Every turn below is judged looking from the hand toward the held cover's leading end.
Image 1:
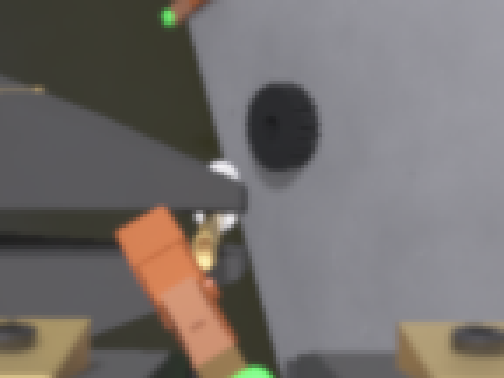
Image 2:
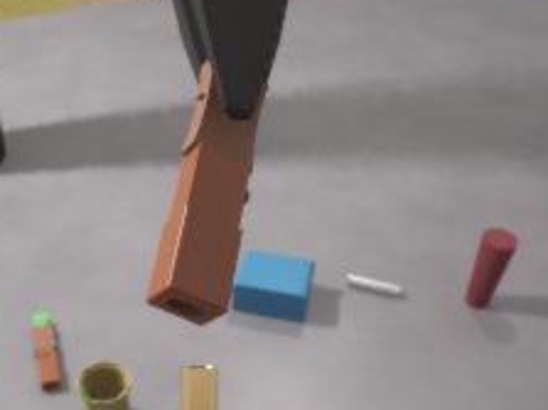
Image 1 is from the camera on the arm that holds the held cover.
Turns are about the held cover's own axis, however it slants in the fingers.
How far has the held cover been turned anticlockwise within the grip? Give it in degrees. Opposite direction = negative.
27
